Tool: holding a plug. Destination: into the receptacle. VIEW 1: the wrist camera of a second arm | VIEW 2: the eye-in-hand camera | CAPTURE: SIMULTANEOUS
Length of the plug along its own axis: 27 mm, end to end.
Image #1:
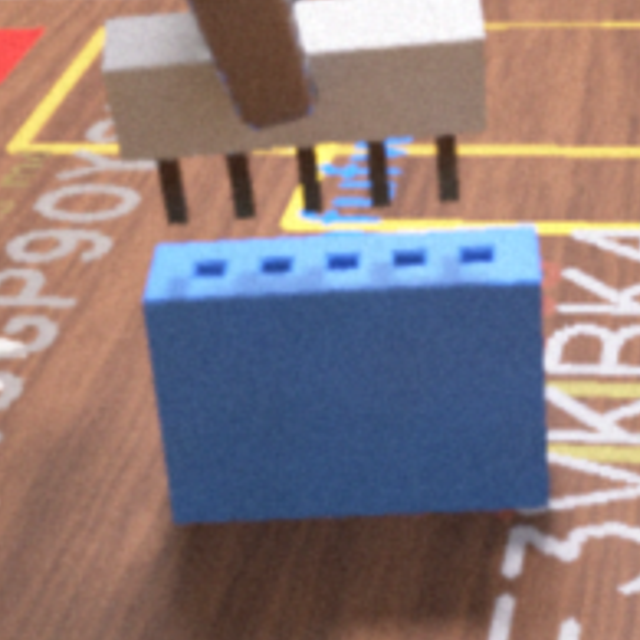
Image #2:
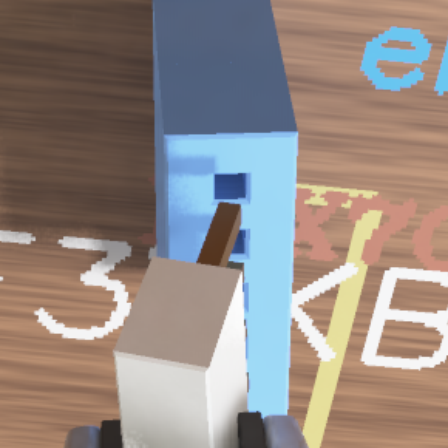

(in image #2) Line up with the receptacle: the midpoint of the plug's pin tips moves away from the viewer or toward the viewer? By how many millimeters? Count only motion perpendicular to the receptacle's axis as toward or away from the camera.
away, 3 mm

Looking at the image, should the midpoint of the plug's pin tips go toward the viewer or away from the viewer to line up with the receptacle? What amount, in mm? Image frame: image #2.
away, 3 mm

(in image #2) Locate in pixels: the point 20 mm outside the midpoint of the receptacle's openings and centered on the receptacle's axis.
x=245, y=431

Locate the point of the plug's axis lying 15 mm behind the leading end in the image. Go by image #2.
x=203, y=426

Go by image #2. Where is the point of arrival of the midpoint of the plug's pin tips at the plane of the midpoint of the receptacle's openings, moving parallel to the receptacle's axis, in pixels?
x=230, y=279

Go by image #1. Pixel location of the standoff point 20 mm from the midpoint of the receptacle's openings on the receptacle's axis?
x=328, y=107

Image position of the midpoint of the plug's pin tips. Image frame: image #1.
x=313, y=206

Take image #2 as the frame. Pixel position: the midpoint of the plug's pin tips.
x=236, y=325

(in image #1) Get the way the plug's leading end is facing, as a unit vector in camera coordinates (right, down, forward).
[0.09, 0.69, 0.72]

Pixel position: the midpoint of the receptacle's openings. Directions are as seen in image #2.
x=229, y=298

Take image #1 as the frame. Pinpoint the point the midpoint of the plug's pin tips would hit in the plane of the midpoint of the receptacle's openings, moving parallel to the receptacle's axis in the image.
x=318, y=262

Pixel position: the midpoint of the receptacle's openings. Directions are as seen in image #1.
x=342, y=261

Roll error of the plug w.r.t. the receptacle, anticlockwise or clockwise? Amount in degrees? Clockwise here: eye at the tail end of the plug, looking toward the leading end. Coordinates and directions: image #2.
anticlockwise, 3 degrees

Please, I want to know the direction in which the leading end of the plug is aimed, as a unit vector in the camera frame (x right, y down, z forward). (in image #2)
[0.32, -0.45, 0.83]

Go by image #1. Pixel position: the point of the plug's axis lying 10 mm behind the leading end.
x=305, y=143

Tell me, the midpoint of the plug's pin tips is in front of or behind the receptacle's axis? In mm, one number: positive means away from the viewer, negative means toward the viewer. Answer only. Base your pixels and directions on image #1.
0
